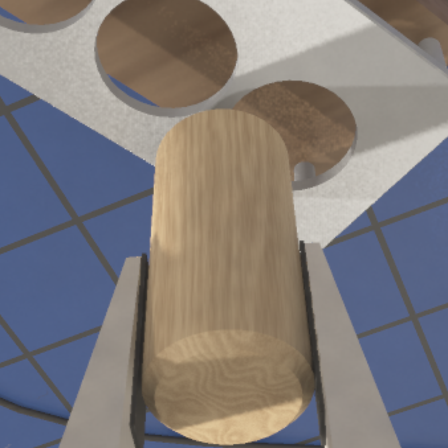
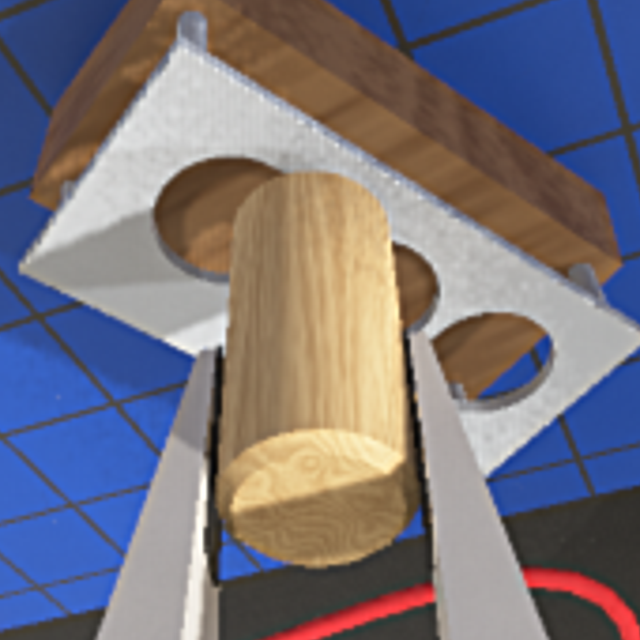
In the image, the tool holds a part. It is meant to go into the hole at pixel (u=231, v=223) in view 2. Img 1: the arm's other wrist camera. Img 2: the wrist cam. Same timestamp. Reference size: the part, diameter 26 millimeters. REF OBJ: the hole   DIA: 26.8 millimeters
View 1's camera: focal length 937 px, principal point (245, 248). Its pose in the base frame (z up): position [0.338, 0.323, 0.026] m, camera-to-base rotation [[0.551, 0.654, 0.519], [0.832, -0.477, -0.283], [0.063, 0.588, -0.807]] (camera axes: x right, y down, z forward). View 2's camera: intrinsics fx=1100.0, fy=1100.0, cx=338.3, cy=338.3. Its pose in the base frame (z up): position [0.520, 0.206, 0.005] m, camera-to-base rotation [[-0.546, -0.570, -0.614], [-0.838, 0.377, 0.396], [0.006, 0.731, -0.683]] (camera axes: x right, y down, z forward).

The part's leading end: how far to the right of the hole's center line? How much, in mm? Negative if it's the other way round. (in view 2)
13.4
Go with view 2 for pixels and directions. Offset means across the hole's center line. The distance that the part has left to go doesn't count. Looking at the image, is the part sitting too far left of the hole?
No
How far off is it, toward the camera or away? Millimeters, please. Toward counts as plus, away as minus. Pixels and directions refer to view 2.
+1.4 mm
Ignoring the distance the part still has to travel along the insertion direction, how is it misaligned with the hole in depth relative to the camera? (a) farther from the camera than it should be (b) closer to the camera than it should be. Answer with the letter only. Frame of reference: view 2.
b
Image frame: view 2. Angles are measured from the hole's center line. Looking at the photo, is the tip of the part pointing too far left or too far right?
It's pointing too far right.
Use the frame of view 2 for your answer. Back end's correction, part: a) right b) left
a
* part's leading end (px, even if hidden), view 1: (222, 159)
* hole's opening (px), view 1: (289, 138)
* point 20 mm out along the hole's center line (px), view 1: (292, 200)
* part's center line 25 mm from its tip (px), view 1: (224, 242)
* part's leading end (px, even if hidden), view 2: (311, 229)
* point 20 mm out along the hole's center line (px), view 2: (232, 297)
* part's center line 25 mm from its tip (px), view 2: (313, 327)
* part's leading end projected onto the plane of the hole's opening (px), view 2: (309, 212)
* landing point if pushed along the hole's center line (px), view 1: (222, 144)
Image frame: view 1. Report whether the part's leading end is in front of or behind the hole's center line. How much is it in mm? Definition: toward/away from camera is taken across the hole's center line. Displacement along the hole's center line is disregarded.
1.5 mm behind
